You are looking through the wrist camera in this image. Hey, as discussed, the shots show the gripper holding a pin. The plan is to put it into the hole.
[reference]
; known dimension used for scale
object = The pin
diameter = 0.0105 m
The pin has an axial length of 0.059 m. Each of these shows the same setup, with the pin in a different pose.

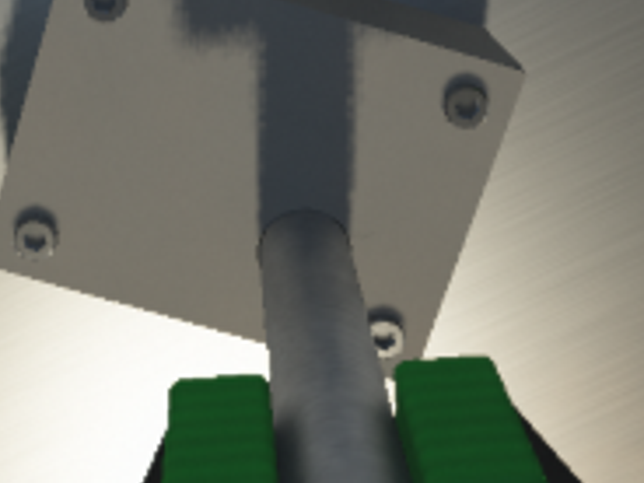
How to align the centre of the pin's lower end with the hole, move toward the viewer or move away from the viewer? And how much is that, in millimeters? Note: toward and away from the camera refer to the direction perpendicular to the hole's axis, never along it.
0.0 mm
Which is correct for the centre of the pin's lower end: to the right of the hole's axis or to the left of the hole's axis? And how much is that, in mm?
0.0 mm
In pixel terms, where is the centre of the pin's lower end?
(304, 253)
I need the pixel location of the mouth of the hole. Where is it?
(304, 253)
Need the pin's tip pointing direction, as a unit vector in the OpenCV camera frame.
[0.02, -0.19, 0.98]

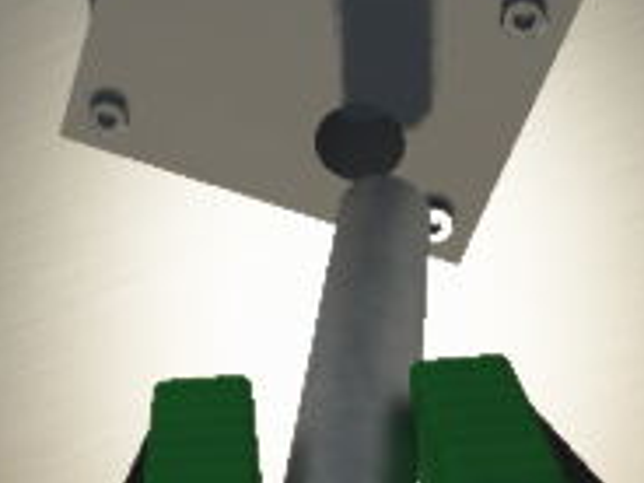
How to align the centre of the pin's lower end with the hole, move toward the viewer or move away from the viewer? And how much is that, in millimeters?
Toward, 3.0 mm
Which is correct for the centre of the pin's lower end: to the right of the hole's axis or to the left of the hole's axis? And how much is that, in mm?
Right, 3.1 mm
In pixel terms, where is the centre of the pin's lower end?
(384, 215)
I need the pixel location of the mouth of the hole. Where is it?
(359, 143)
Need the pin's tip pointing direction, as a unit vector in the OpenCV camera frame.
[0.22, -0.33, 0.92]
